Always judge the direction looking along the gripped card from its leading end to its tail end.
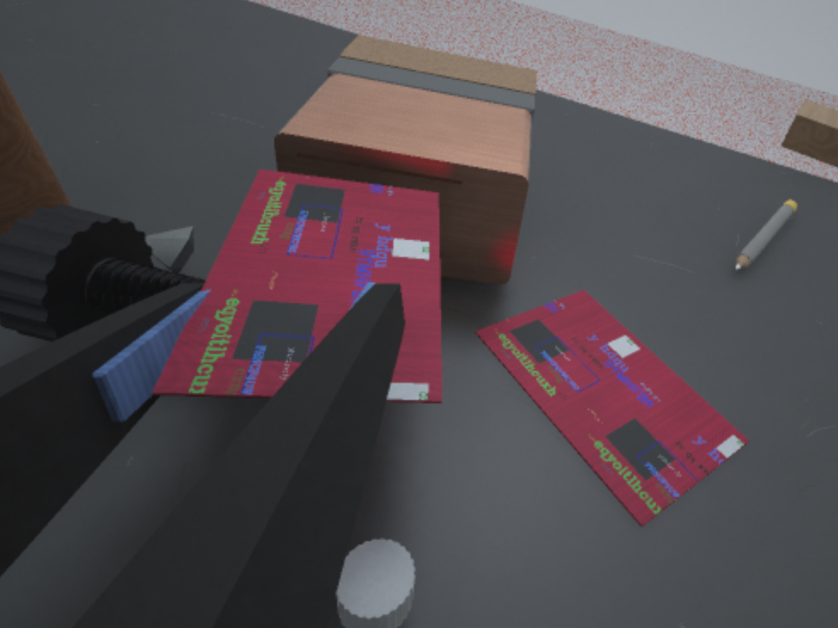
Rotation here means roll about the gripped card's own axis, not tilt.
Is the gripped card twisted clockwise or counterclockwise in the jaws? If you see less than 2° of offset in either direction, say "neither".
Counterclockwise
